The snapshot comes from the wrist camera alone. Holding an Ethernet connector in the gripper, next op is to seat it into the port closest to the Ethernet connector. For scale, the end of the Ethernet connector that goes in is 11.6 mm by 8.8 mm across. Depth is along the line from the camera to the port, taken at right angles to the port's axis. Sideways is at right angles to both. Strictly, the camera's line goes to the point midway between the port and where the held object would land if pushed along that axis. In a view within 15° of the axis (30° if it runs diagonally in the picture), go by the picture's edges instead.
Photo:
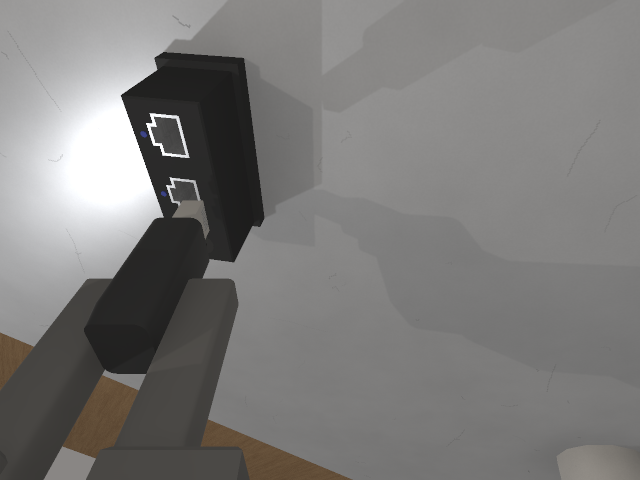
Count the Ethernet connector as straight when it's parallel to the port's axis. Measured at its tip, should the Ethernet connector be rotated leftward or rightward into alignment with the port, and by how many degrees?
Rightward, 3°

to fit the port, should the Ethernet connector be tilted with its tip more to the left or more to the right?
right

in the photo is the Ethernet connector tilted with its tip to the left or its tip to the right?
left

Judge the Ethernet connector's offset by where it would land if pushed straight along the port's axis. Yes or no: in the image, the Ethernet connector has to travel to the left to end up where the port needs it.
Yes

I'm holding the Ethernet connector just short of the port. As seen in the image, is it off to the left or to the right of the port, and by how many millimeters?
To the right, 6.0 mm

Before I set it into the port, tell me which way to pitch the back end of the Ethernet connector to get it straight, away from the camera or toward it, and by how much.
Away from the camera by 12°
